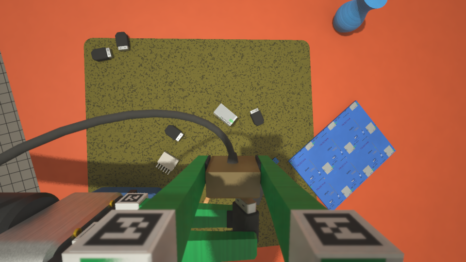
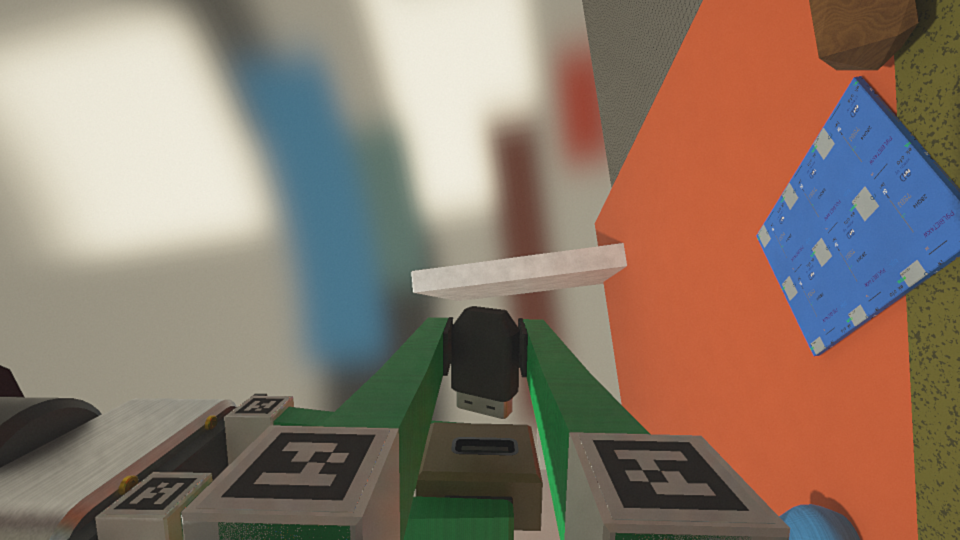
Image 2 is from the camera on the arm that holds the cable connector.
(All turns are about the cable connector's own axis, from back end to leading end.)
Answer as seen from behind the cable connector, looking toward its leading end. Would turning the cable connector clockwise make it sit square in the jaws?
No
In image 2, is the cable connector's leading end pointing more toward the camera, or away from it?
Away
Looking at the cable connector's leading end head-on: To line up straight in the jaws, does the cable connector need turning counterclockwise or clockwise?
Clockwise
